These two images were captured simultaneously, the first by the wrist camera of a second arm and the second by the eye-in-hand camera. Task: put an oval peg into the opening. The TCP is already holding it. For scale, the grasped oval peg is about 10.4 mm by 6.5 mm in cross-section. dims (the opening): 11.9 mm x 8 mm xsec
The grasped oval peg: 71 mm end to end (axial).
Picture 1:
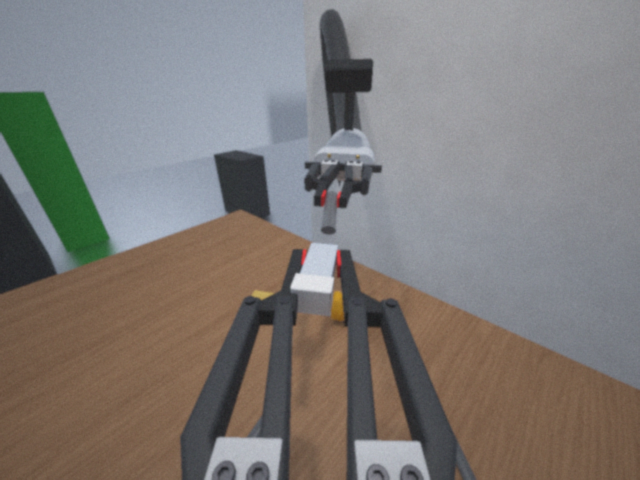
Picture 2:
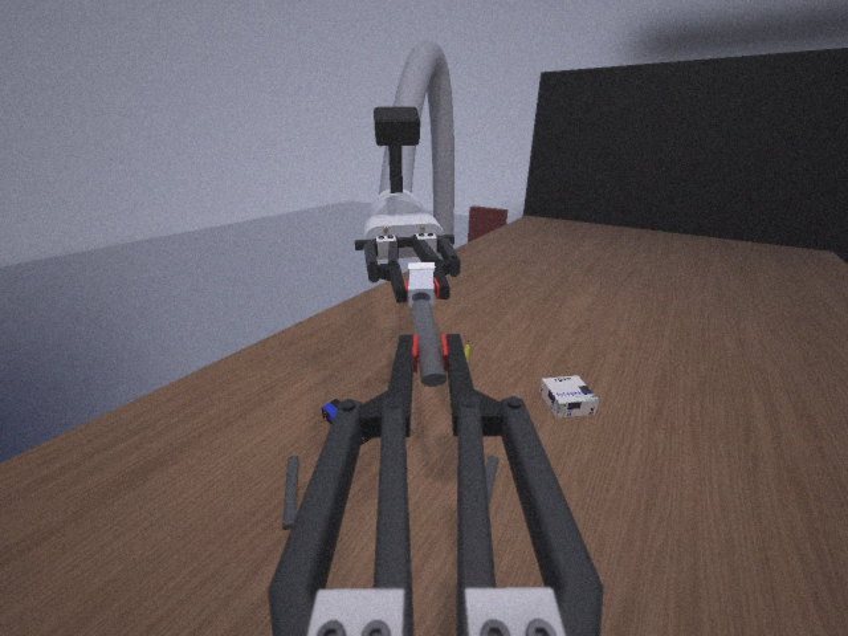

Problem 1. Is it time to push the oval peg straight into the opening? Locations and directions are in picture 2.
No. Swing the oval peg's back end 5° to the left, pivoting on its tip. Roll it 3° clockwise, as seen from its back end. Shift the oval peg 4.9 mm further from the camera. Then push it straight in.
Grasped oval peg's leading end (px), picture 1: (328, 230)
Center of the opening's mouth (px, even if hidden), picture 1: (324, 252)
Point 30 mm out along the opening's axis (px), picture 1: (330, 230)
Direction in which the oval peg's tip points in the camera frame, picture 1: [-0.07, 0.49, -0.87]
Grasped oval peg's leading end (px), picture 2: (421, 304)
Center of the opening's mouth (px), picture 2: (421, 297)
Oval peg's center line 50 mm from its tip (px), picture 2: (429, 352)
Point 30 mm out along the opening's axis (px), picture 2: (420, 320)
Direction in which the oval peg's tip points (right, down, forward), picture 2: [-0.08, -0.46, 0.89]
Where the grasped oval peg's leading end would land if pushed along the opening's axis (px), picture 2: (421, 290)
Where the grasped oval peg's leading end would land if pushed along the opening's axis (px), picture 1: (323, 245)

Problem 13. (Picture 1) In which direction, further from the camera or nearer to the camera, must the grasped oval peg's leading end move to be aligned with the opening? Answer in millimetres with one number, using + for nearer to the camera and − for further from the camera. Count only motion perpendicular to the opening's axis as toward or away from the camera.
-4.7

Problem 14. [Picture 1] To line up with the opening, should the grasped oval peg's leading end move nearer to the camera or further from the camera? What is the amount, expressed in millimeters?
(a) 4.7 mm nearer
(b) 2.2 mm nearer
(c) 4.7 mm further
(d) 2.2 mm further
c
